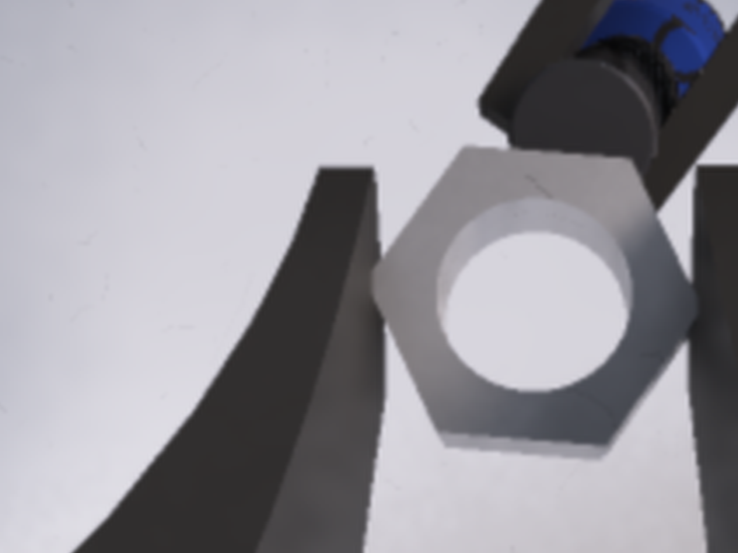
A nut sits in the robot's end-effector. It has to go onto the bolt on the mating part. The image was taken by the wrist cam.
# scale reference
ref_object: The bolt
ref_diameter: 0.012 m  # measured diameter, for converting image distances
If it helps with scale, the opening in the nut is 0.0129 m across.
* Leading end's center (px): [536, 320]
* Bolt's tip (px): [581, 135]
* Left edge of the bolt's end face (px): [507, 134]
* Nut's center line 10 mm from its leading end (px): [534, 294]
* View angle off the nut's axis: 9.9°
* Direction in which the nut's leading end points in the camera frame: [0.00, 0.16, 0.99]
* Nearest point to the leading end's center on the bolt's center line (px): [561, 156]
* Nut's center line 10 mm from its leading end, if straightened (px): [517, 350]
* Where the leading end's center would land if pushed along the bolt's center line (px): [557, 284]
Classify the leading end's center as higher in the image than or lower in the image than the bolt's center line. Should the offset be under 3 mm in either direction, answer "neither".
Lower
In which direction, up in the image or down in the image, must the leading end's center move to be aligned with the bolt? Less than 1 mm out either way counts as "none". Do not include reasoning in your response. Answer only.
Up
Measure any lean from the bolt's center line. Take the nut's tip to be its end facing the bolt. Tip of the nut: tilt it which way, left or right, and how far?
5.8° to the right
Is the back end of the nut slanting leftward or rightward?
It slants rightward.
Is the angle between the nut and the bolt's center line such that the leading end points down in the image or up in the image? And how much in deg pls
21.4° down
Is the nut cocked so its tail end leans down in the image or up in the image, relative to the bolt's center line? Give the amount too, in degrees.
21.4° up
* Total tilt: 22.3°
